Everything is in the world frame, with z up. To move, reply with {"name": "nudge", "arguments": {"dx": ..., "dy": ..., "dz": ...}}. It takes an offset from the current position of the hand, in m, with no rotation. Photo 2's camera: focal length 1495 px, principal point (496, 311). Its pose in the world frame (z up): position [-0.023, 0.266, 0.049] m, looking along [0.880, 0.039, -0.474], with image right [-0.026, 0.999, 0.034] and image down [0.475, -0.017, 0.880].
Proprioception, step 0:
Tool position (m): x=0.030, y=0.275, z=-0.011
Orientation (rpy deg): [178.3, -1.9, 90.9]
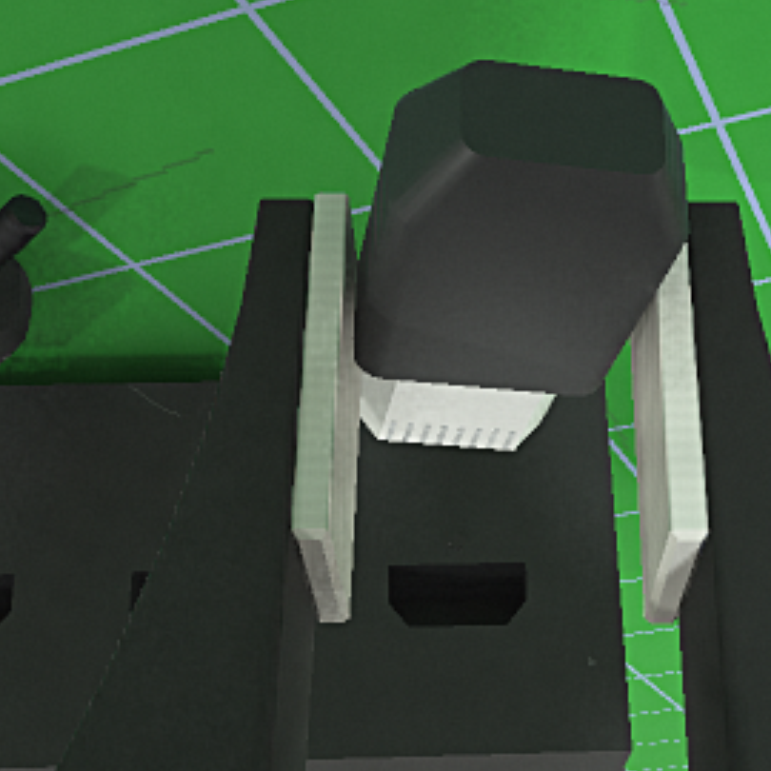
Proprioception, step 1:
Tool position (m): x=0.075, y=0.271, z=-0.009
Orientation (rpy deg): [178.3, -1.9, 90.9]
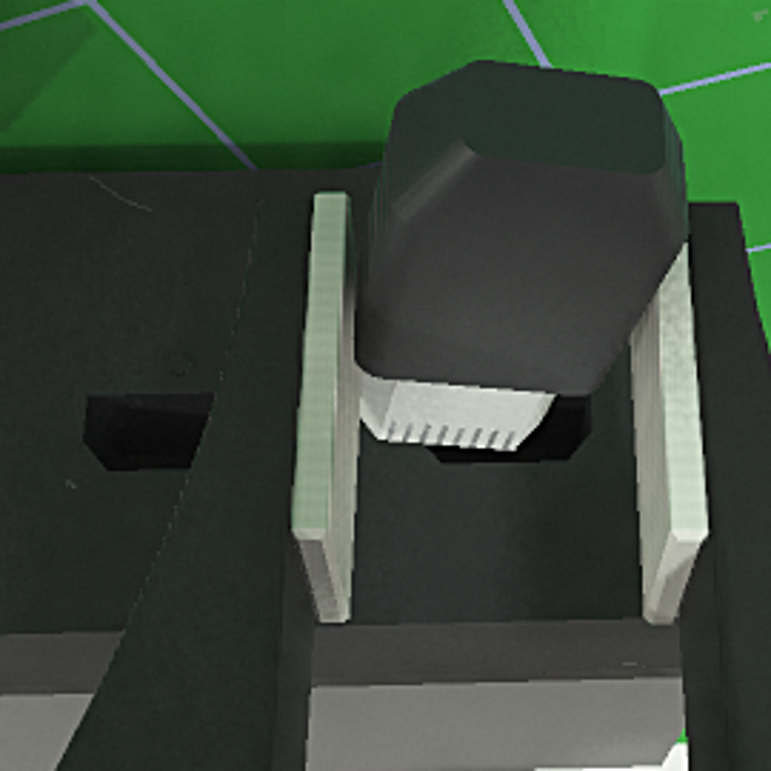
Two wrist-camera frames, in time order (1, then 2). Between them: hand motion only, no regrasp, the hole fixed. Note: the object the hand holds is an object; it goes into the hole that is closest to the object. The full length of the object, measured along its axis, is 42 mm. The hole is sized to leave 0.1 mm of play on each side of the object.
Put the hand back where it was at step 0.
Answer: {"name": "nudge", "arguments": {"dx": -0.045, "dy": 0.004, "dz": -0.002}}

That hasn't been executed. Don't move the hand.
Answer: {"name": "nudge", "arguments": {"dx": 0.000, "dy": 0.000, "dz": 0.000}}
